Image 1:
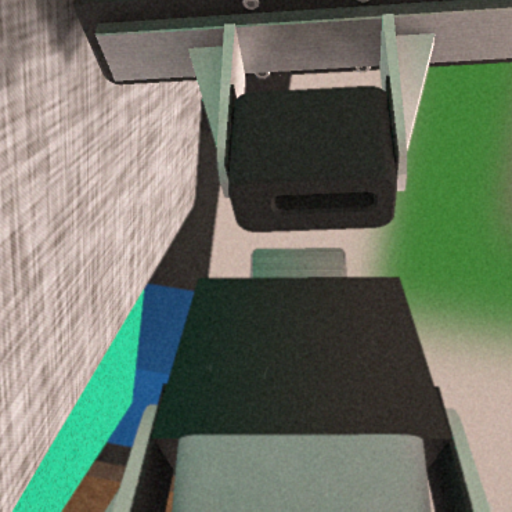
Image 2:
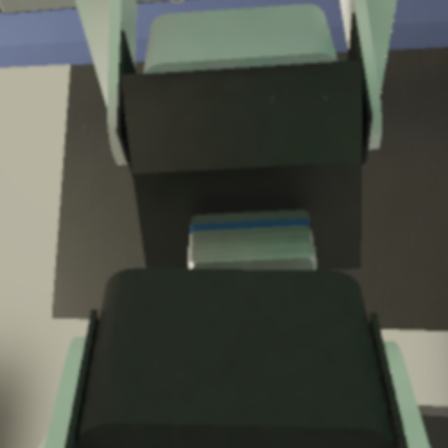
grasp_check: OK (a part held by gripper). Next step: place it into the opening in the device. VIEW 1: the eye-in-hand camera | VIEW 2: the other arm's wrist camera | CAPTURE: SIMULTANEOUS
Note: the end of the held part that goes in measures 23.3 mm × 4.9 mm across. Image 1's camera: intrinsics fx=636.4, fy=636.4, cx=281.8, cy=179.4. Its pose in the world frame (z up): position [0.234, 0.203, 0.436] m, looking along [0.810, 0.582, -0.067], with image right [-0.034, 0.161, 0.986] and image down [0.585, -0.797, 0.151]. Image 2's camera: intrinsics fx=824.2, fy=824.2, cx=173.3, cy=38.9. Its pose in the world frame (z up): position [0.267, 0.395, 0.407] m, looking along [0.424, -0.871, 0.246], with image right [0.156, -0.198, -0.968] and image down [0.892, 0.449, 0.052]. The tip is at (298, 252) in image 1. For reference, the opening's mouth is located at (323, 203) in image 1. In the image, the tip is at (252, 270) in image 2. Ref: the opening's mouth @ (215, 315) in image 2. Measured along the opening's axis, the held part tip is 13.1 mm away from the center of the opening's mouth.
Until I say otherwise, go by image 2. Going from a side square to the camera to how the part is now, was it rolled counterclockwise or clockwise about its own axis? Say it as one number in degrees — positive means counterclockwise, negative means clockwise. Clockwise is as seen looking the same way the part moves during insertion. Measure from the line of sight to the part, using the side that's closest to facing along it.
-1
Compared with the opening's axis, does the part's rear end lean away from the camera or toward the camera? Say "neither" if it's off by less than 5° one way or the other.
neither
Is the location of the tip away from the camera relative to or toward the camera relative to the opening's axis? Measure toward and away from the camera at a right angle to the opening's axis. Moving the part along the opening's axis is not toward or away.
Away
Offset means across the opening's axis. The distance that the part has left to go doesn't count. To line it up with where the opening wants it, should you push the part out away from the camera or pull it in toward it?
Pull in
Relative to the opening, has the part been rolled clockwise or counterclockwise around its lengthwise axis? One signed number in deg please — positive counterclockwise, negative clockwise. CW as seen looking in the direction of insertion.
-4
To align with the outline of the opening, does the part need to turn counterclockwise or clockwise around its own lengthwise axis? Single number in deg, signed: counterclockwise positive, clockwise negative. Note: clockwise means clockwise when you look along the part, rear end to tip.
4
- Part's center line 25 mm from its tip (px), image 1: (299, 350)
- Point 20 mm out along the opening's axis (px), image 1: (326, 274)
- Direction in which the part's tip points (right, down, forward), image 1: [0.01, -0.80, 0.59]
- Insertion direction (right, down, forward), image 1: [0.01, -0.81, 0.59]
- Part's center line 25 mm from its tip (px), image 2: (247, 187)
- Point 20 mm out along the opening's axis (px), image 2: (215, 237)
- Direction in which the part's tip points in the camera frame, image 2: [-0.04, 0.44, -0.89]
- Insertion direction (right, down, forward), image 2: [-0.05, 0.44, -0.90]
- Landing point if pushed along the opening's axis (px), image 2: (255, 323)
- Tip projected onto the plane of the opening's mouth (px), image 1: (298, 208)
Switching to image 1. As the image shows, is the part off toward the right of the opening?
No
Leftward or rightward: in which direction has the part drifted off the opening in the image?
Leftward
